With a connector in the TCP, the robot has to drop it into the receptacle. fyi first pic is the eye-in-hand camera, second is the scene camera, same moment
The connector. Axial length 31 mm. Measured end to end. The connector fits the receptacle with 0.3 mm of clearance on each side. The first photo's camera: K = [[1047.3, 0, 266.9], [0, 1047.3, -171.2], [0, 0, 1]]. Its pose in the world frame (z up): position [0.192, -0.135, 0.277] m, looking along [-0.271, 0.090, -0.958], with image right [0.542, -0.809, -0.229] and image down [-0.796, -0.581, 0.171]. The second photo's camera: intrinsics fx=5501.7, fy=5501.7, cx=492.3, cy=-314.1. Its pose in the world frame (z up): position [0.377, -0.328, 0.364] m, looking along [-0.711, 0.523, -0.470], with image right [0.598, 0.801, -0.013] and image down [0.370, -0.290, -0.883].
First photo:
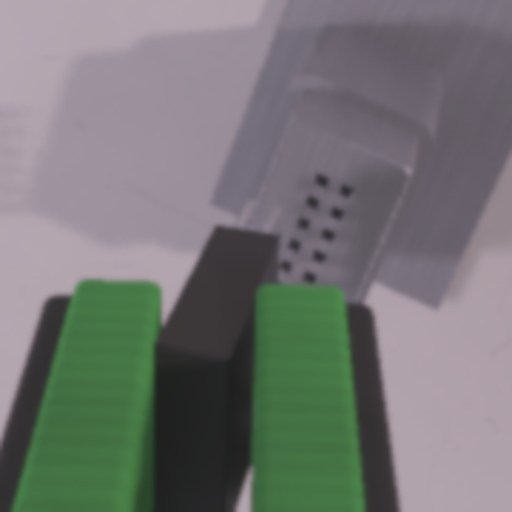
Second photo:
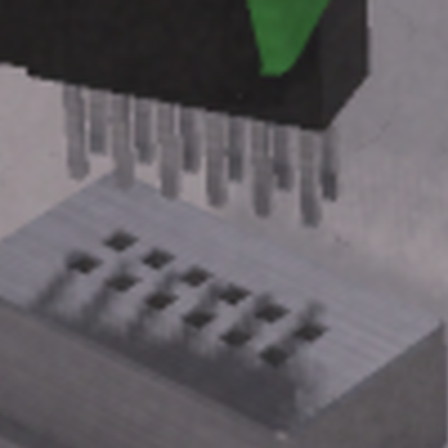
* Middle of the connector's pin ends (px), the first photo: (262,267)
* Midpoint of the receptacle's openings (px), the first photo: (310,241)
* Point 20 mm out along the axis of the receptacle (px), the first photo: (277,336)
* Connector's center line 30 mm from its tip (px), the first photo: (192,438)
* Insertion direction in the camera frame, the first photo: [0.23, -0.17, 0.96]
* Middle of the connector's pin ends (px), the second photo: (205,186)
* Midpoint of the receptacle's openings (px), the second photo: (196,296)
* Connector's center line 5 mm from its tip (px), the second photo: (201,124)
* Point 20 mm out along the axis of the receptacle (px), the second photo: (184,47)
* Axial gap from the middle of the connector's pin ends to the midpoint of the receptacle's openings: 5.4 mm
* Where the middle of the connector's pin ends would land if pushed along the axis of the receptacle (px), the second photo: (208,251)
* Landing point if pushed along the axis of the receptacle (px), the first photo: (272,244)
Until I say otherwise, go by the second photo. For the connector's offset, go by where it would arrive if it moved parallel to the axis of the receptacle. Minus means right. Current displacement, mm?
-1.0 mm
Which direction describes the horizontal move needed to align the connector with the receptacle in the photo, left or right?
Left
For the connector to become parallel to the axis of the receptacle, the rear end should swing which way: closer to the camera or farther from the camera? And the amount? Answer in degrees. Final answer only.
Closer, 0.7°
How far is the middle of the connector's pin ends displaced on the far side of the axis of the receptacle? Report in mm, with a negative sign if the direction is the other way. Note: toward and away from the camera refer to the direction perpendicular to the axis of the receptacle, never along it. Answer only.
5.4
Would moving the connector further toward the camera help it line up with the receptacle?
Yes
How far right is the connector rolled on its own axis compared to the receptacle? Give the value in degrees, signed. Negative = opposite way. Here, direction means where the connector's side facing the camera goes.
17.9
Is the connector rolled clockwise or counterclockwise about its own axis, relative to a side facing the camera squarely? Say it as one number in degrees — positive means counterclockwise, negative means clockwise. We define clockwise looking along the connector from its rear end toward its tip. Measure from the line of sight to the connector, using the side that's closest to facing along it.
-26.0
